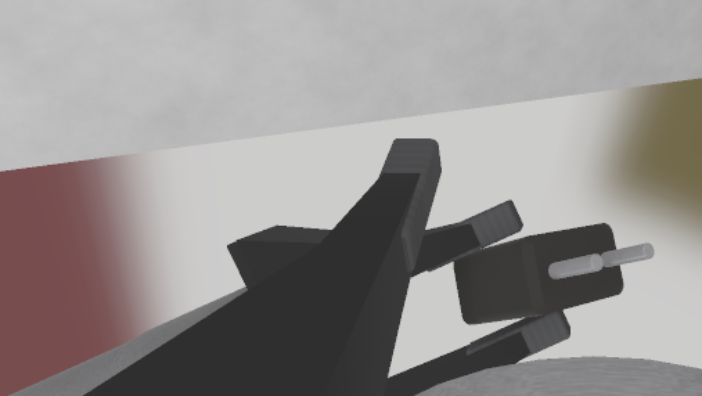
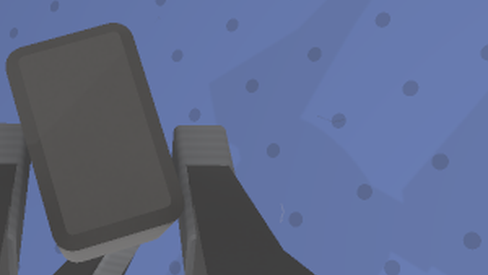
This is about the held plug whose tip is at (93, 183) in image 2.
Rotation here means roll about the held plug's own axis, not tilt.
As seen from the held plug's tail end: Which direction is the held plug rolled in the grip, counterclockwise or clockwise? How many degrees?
17 deg counterclockwise
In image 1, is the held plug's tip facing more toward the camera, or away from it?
Toward
